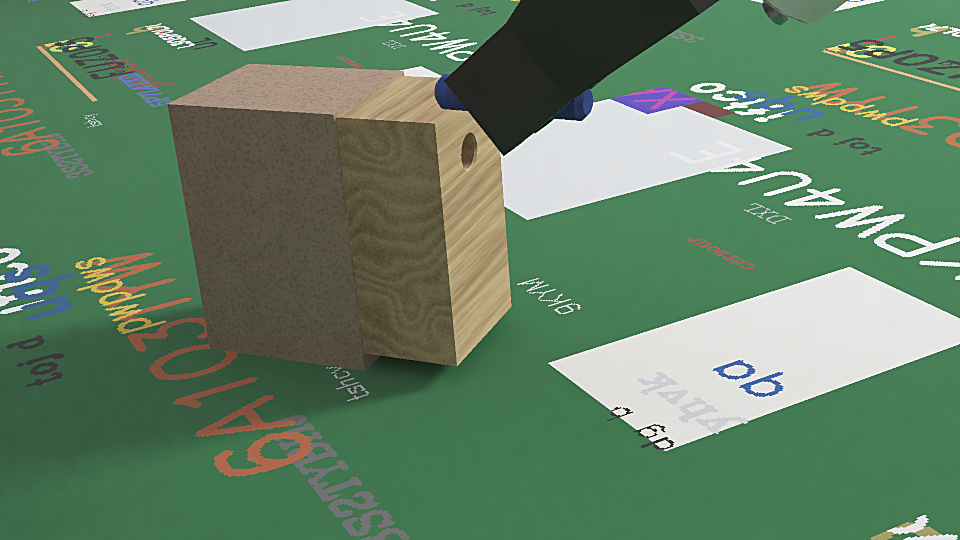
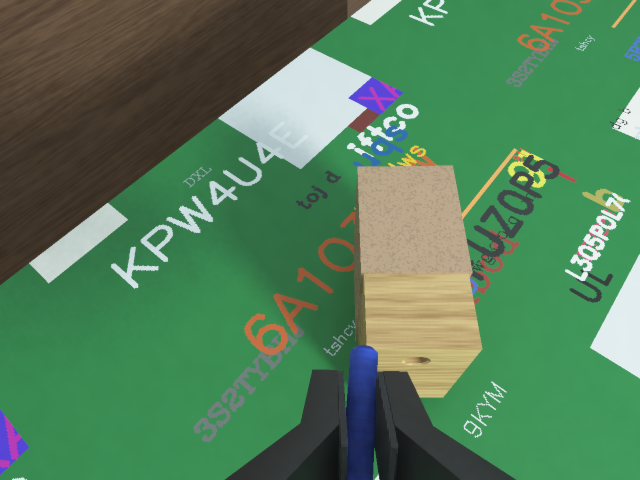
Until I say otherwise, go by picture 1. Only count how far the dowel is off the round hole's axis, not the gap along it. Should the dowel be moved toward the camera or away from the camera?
away from the camera
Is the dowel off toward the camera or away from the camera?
toward the camera
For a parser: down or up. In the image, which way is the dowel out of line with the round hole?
up
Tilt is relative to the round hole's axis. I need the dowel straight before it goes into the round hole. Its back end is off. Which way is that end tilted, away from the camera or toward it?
Toward the camera.
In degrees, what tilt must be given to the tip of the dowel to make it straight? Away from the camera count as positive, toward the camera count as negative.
-5°
